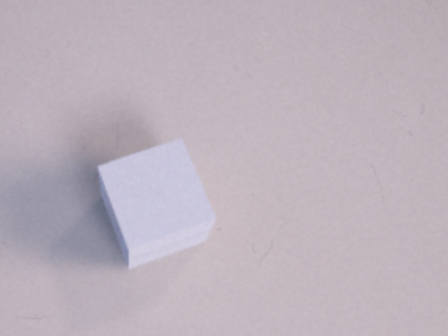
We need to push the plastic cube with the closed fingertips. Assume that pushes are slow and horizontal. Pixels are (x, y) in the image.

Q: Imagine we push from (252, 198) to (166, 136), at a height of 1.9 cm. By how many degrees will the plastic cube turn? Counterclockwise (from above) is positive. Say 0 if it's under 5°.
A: 26

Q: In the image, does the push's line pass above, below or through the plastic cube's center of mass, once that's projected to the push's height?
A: Above it

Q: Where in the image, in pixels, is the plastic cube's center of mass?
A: (154, 205)
